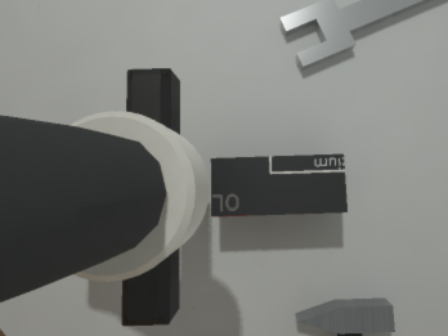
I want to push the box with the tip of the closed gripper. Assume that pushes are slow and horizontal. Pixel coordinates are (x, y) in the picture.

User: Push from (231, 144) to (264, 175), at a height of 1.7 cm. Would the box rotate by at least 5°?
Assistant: Yes
